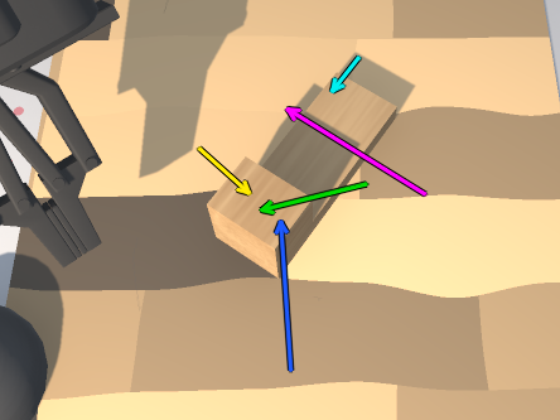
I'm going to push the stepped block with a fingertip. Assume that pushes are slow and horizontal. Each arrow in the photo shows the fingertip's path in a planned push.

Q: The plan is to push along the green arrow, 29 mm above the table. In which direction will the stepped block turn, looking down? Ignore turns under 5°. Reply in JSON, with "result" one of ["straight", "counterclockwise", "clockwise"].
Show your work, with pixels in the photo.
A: The push goes from (365, 184) to (261, 209).
In the photo, it goes mostly left.
The center of mass is at (292, 184). Projected to the push's height, it's at (291, 170).
The push's line passes below the center of mass.
Pushing left, below the center of mass, turns it clockwise.
Answer: {"result": "clockwise"}
